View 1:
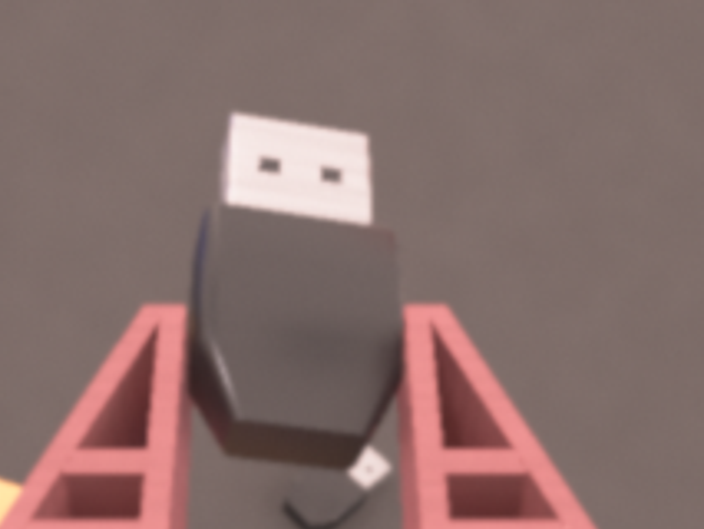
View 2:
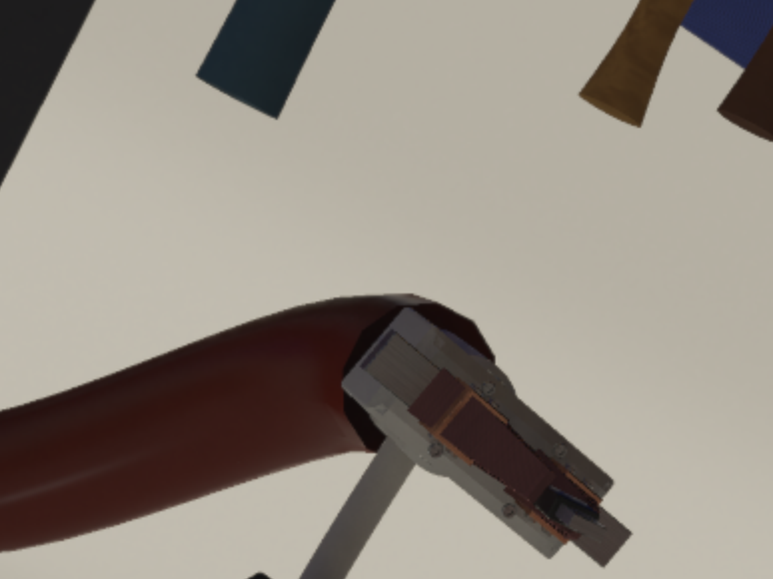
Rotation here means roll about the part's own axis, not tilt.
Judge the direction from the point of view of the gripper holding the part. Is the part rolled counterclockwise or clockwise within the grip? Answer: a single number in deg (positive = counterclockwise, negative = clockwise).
-13
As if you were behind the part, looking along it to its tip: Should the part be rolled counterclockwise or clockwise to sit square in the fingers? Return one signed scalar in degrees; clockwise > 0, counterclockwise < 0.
-13
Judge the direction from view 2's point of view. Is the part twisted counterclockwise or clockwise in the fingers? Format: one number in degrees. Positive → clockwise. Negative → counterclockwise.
-13
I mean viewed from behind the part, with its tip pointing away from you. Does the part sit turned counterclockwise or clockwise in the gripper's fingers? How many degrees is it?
13° clockwise
